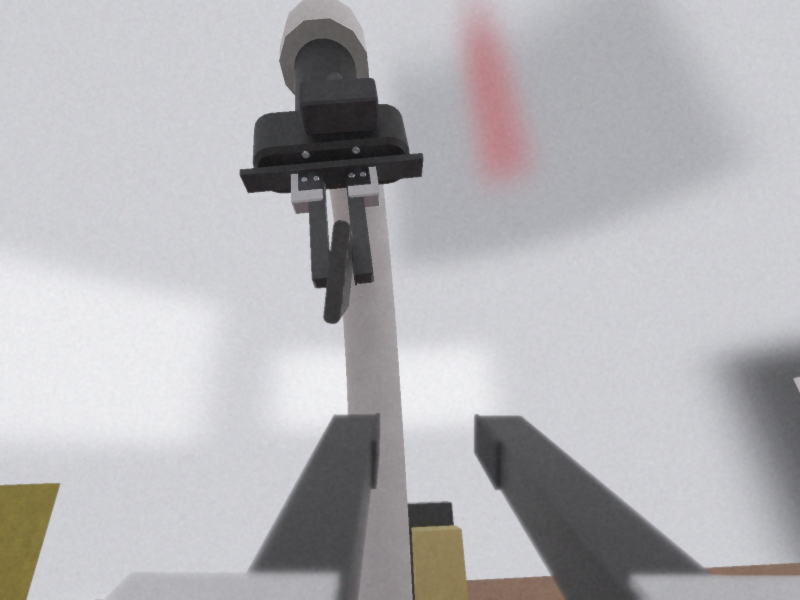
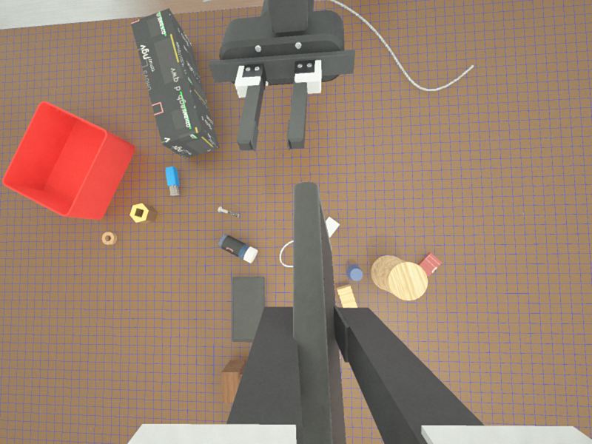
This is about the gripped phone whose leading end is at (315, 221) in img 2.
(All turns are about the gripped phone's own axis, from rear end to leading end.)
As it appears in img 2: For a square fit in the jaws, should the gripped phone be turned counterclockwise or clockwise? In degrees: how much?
Clockwise, 13 deg
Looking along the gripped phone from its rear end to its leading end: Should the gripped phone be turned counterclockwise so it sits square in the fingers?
No
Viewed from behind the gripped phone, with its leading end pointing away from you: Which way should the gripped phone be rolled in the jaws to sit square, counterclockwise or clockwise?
Clockwise
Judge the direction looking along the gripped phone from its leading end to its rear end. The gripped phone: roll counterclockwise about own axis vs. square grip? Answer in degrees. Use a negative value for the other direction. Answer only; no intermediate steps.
-13
